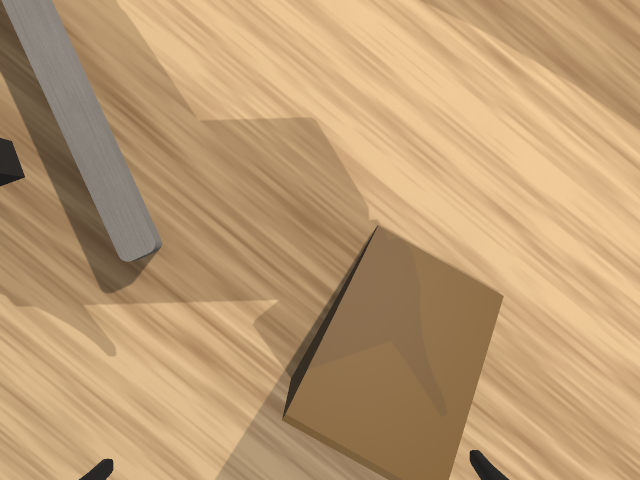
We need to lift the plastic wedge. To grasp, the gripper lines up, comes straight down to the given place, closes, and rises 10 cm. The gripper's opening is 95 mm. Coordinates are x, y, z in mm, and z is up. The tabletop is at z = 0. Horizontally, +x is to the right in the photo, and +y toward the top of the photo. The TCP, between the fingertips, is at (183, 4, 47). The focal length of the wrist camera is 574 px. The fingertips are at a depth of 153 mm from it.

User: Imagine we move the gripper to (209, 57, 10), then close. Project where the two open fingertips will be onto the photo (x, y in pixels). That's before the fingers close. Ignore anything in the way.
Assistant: (230, 260) and (520, 252)

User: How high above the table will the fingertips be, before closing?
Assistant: 10 mm

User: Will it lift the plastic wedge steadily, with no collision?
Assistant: No

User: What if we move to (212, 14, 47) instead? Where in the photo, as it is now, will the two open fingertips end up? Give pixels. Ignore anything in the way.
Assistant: (220, 430) and (577, 421)

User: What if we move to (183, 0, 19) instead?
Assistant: (146, 441) and (446, 433)

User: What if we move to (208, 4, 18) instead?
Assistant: (225, 426) and (524, 419)

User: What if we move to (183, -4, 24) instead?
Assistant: (141, 461) and (450, 454)

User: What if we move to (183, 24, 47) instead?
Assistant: (112, 393) and (470, 384)
